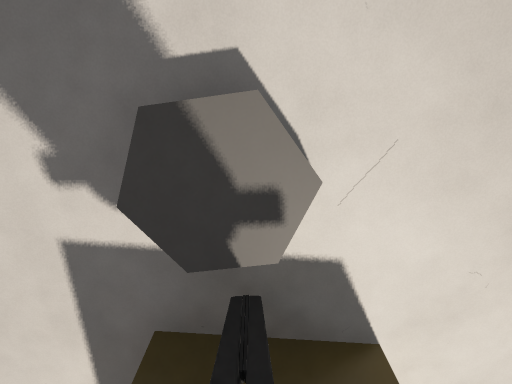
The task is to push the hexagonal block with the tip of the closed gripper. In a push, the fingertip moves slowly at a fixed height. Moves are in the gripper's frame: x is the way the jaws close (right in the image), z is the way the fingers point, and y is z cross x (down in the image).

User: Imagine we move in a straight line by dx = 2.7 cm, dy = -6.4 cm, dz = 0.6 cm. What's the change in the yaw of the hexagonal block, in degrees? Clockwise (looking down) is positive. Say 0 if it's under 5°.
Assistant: -40

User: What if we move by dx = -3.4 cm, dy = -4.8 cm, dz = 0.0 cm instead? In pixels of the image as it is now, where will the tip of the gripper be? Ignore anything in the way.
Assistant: [159, 227]

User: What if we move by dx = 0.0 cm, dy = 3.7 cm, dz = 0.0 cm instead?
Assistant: [251, 343]

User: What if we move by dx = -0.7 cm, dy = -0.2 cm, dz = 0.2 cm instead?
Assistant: [233, 296]

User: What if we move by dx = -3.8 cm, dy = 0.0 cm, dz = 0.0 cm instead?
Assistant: [172, 303]
